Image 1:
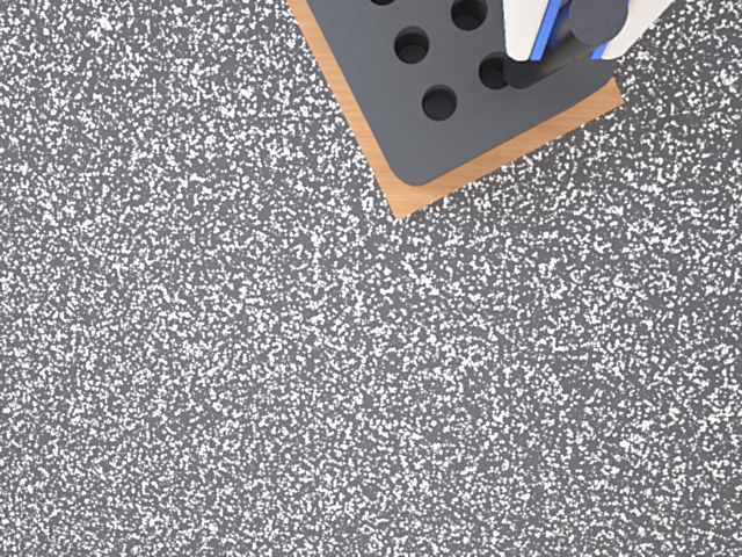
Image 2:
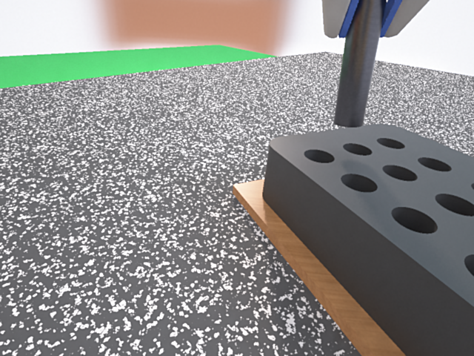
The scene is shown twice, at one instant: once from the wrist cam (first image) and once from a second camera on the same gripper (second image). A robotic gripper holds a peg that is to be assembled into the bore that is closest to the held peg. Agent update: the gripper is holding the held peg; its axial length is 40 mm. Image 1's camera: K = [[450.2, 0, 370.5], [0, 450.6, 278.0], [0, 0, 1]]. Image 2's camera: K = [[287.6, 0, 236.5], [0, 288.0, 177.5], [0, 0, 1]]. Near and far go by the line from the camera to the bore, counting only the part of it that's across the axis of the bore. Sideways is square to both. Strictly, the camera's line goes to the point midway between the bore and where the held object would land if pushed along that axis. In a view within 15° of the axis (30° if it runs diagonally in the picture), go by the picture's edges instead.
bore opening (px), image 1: (496, 70)
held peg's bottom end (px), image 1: (522, 69)
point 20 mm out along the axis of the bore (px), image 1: (511, 44)
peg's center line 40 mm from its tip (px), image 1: (598, 13)
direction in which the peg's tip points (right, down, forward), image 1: [0.03, -0.23, 0.97]
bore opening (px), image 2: (357, 149)
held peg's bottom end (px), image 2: (347, 123)
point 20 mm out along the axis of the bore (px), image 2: (376, 89)
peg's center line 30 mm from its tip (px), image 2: (365, 19)
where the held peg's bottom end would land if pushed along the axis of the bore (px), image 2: (341, 145)
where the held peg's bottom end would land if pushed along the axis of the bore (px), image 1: (515, 78)
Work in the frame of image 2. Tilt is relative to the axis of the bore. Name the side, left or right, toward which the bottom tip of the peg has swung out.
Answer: right
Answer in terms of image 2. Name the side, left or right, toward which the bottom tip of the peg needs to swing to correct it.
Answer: left
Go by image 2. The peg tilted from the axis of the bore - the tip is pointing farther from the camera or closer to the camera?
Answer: closer
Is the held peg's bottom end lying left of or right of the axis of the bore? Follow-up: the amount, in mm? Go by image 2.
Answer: left, 5.2 mm
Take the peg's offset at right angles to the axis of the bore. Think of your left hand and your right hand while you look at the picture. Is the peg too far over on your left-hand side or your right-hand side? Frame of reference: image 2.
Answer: It's too far over on the left-hand side.
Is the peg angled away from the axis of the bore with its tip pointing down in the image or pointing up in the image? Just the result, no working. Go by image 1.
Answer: up
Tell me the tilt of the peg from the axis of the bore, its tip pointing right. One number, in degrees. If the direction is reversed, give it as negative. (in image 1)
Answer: -5
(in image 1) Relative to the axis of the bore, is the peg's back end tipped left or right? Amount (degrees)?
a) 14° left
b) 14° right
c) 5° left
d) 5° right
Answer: d
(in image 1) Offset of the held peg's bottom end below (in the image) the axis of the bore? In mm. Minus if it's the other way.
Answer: 2.0
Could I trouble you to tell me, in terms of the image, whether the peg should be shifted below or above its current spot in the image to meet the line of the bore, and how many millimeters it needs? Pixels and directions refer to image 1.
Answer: Above, 2.0 mm
